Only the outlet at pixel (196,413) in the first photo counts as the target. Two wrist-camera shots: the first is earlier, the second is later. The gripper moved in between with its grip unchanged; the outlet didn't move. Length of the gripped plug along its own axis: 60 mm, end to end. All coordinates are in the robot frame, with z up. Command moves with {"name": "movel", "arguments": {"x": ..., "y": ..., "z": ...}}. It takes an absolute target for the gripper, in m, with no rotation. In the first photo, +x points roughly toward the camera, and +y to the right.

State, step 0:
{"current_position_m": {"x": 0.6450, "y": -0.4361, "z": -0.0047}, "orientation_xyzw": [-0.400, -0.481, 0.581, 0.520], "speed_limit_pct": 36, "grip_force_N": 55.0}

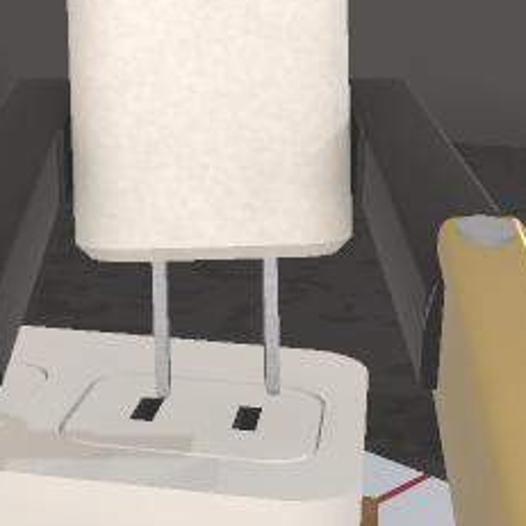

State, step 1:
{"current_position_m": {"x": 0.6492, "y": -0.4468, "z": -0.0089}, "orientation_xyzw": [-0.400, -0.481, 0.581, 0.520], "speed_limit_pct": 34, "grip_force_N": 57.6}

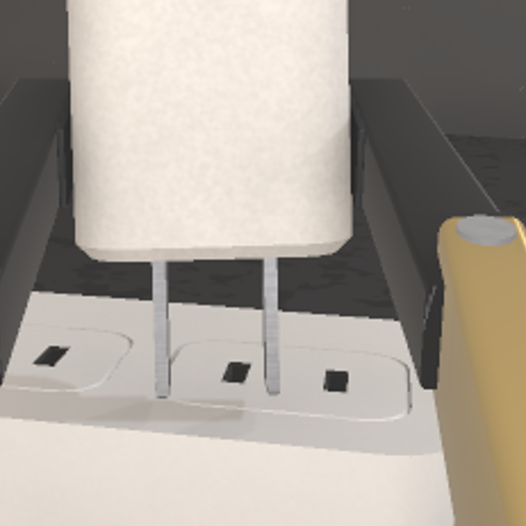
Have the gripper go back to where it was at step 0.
{"name": "movel", "arguments": {"x": 0.6450, "y": -0.4361, "z": -0.0047}}
